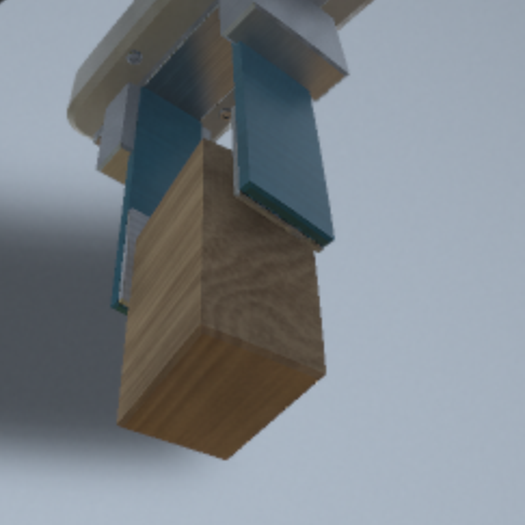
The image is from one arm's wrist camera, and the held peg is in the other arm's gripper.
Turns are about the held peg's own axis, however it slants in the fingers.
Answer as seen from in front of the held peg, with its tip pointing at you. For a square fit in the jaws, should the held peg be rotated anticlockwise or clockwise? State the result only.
clockwise
